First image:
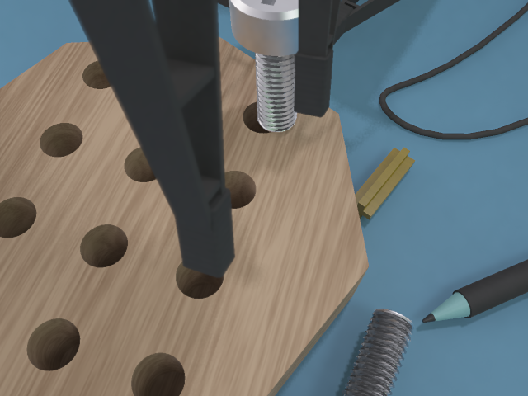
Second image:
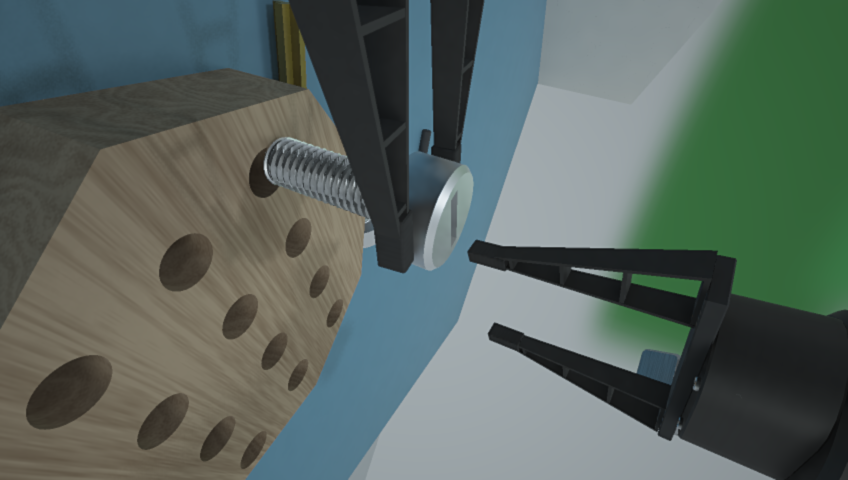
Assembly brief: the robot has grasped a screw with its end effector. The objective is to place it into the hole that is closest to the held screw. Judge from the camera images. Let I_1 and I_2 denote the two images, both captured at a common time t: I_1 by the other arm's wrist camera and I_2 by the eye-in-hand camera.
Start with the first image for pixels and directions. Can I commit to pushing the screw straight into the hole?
No. Tilt the screw's rear end 2.9° right and 4.0° to the near side, pivoting on its leading end. Move the screw 7.3 mm left and 1.5 mm to the far side. Then guide it straight in.
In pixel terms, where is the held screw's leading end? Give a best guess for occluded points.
(277, 118)
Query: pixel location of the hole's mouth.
(263, 116)
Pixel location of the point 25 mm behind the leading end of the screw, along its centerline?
(277, 82)
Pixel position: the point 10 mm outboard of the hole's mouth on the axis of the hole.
(263, 104)
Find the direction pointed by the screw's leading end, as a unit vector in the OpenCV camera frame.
[0.02, 0.55, 0.84]
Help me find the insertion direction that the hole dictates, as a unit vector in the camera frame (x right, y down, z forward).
[-0.02, 0.48, 0.87]
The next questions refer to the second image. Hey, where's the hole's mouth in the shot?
(267, 172)
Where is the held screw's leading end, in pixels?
(280, 160)
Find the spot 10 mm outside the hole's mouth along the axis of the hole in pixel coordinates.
(289, 179)
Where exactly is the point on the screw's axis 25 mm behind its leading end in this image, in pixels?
(330, 177)
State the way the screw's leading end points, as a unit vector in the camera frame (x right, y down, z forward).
[-0.89, -0.34, 0.31]
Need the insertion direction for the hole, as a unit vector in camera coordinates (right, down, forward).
[-0.92, -0.32, 0.24]
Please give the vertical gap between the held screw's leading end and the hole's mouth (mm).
0.9
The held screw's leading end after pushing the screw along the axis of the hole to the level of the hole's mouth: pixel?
(278, 159)
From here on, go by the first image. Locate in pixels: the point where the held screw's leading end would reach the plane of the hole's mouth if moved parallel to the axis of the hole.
(277, 120)
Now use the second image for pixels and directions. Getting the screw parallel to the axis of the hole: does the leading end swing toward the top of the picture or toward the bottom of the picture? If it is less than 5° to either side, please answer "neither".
neither
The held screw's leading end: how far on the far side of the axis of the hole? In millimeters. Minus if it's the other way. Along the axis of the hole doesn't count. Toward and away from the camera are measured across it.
+4.1
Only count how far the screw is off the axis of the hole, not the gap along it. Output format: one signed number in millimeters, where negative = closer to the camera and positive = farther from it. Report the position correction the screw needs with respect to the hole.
-4.1
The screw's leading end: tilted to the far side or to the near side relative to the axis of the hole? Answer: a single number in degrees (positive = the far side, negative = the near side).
+4.8
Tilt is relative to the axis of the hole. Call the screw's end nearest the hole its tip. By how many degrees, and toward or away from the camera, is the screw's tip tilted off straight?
4.8 degrees, away from the camera.
